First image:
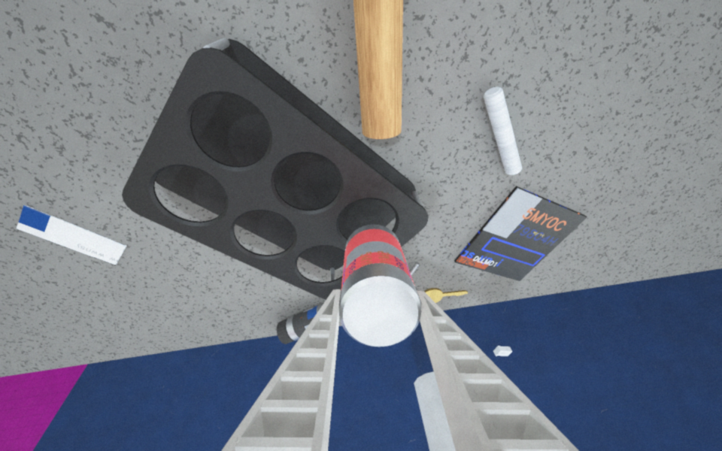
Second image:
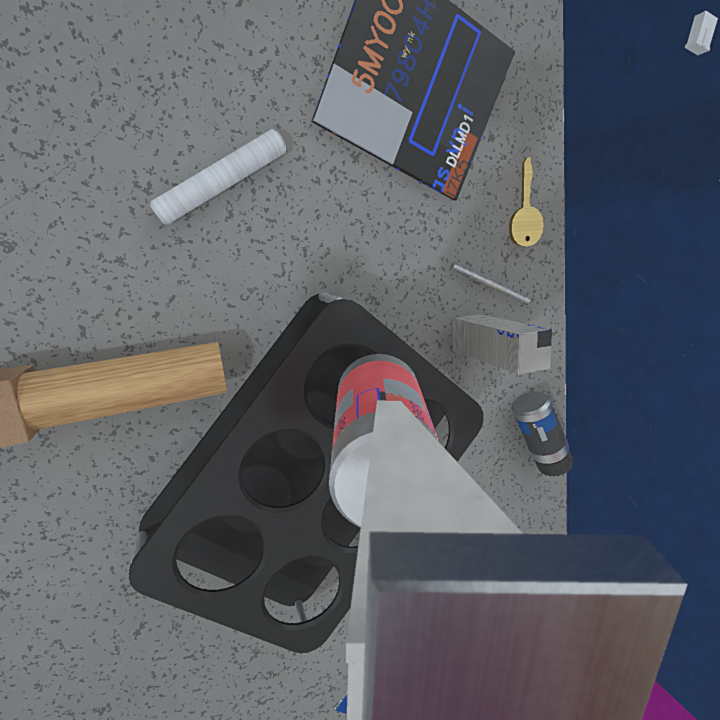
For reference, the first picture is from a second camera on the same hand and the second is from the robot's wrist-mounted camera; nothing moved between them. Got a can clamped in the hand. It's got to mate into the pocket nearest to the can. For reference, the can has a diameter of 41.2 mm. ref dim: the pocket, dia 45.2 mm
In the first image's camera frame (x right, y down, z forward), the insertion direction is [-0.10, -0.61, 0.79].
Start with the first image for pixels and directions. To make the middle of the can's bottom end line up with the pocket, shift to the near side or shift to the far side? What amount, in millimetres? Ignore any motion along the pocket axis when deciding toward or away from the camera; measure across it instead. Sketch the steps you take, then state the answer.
The first image: leading end at [372, 249], pocket at [367, 224]
The second image: leading end at [378, 390], pocket at [348, 387]
Let g be the gap along the axis, d the offset away from the first image's camera, and s the offset to the right in the first image
s ≈ 0.0 mm
In the first image it looks 19.1 mm out along the axis: 0.61 g + 0.79 d = 19.1
In the second image it looks -9.2 mm across the axis (down is positive): -0.84 d - 0.55 s = -9.2
Solving: g = 17.1 mm, d = 11.0 mm
Final answer: 11.0 mm to the near side

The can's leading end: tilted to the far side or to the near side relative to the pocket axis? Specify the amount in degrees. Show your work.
If it were straight, the can would be seen about 43° from end-on
It's seen about 23° from end-on
Its tail end leans 43 - 23 = 20° to the near side, so its leading end points to the far side
Final answer: 20° to the far side

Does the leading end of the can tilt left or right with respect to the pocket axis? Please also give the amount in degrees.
2° right
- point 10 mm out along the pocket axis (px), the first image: [369, 232]
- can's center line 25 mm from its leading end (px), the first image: [374, 263]
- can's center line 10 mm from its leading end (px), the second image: [379, 398]
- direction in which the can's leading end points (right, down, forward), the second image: [-0.01, -0.32, 0.95]
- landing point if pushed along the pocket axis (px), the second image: [366, 382]
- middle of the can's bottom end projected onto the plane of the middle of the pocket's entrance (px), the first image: [369, 235]

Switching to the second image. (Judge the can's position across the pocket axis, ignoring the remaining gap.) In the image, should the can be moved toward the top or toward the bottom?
Bottom

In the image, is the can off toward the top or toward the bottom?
Top
